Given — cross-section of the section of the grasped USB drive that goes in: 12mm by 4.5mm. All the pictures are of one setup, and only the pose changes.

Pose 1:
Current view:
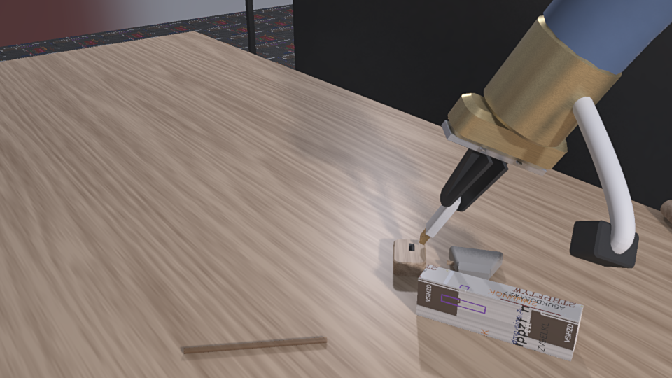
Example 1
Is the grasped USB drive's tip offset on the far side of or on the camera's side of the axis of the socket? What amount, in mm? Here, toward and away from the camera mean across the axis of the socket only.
3.9 mm to the far side
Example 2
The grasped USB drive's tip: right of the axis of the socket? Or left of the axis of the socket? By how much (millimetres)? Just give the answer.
8.2 mm right
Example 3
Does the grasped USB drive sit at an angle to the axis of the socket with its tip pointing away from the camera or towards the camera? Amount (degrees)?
8 deg away
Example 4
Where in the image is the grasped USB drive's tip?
[421, 240]
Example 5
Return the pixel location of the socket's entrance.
[411, 247]
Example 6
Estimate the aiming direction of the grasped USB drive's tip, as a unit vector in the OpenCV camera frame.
[-0.46, 0.69, 0.55]
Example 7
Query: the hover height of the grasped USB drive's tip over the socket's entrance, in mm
5.5

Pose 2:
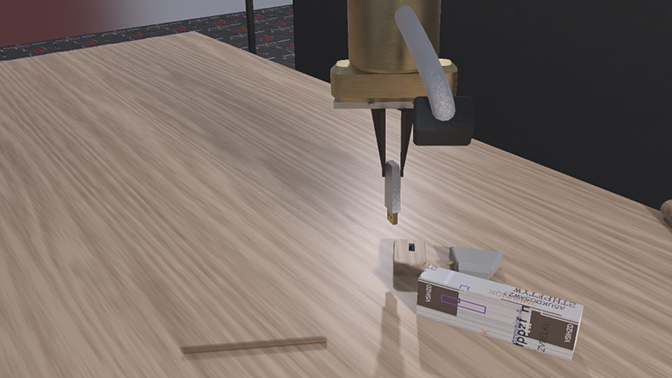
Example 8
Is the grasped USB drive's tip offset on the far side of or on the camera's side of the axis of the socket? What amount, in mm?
4.9 mm to the far side
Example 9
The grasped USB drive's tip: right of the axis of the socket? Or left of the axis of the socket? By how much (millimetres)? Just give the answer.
17.3 mm left
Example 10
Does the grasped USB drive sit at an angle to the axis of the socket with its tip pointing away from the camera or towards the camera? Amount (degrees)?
1 deg towards
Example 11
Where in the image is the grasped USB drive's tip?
[392, 221]
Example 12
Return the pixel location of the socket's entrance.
[411, 247]
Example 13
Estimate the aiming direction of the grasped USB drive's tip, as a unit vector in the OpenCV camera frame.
[0.03, 0.90, 0.43]
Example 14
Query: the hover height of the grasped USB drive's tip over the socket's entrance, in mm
21.2

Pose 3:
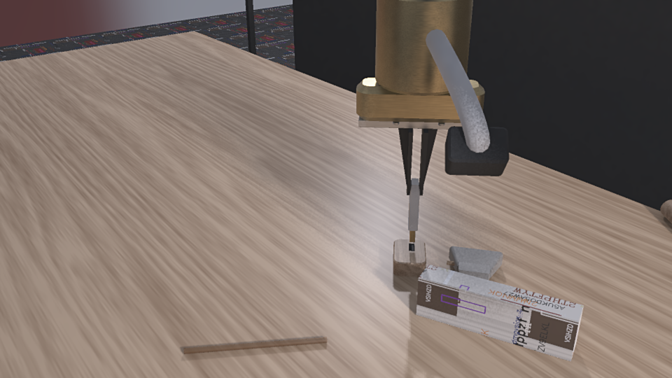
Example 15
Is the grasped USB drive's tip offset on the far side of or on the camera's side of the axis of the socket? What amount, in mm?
0.0 mm
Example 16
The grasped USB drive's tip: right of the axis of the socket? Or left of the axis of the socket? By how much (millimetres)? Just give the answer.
0.0 mm
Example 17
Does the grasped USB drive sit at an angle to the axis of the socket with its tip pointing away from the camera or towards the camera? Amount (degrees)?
0 deg
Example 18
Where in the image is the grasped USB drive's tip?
[412, 238]
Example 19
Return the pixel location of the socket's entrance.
[411, 247]
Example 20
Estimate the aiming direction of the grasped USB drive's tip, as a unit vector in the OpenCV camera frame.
[0.01, 0.89, 0.45]
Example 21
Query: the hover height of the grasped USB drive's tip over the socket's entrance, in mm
8.4
